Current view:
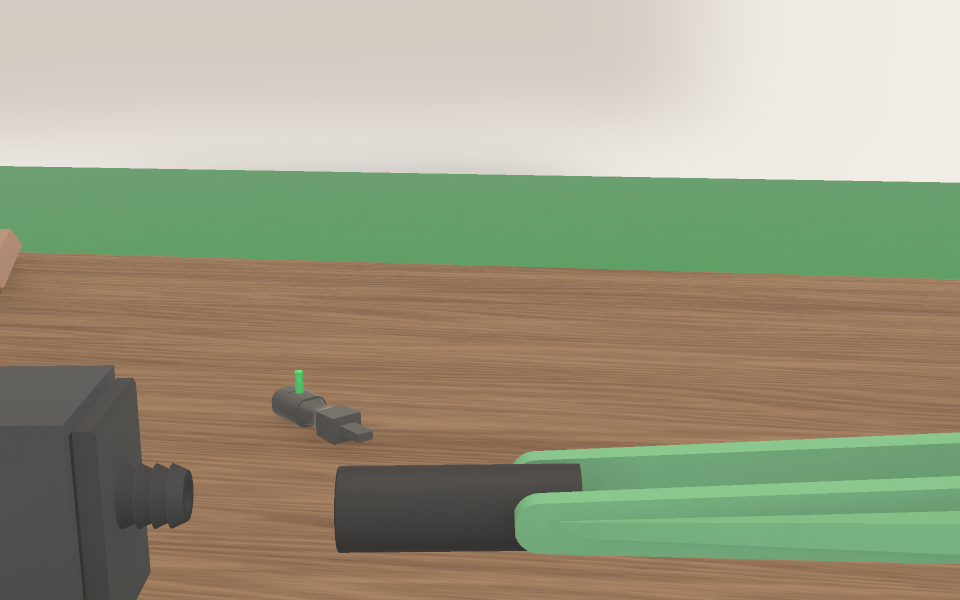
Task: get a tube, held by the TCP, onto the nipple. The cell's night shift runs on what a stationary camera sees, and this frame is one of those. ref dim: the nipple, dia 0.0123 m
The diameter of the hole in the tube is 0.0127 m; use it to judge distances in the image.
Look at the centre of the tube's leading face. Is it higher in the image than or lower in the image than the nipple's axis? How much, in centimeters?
lower, 0.3 cm
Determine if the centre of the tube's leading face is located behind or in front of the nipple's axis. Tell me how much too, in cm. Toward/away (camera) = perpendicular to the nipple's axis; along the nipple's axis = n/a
behind, 0.1 cm
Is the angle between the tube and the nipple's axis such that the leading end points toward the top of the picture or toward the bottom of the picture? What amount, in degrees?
0 degrees
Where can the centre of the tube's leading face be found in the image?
[338, 509]
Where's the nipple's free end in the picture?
[188, 495]
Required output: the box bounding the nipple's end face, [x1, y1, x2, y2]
[182, 470, 193, 521]
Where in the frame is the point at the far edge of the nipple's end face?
[193, 495]
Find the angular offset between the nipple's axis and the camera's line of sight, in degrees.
78 degrees
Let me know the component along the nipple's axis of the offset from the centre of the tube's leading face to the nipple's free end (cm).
2.8 cm
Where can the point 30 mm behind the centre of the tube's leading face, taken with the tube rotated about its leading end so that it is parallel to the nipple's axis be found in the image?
[496, 507]
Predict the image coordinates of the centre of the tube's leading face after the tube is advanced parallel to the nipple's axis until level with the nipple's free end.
[189, 510]
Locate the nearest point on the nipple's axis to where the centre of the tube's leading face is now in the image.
[337, 494]
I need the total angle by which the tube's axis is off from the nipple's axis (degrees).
0 degrees
